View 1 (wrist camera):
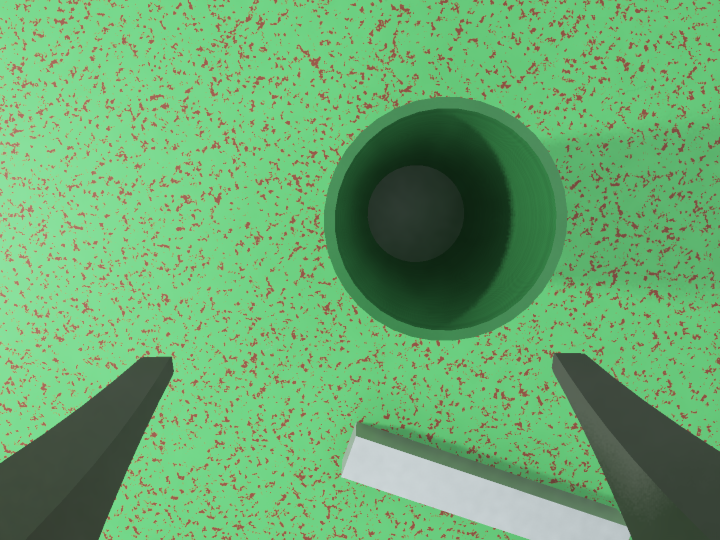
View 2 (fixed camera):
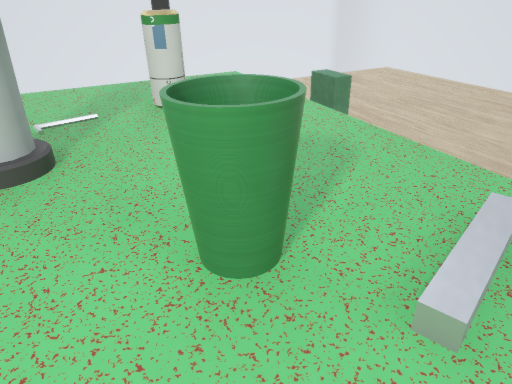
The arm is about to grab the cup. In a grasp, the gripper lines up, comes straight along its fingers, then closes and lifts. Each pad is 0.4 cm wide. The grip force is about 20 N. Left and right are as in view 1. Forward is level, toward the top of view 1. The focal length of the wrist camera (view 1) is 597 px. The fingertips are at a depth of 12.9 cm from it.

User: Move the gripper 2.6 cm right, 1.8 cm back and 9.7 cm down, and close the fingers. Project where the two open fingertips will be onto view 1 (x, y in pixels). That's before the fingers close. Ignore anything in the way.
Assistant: (323, 340) and (539, 338)

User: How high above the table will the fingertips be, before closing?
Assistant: 7.8 cm

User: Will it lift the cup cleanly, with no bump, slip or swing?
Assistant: No
